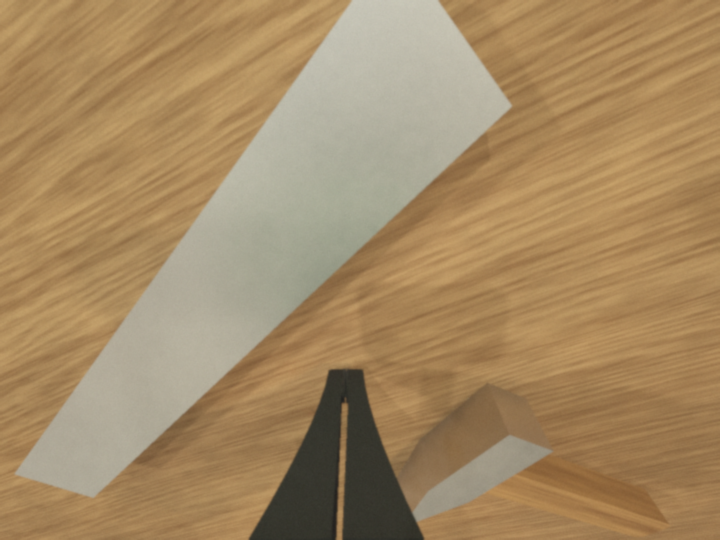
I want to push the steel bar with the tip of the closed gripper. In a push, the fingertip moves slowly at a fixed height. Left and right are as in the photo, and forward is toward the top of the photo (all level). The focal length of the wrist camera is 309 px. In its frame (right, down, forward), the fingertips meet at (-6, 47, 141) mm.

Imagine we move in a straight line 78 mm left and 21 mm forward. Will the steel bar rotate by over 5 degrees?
No
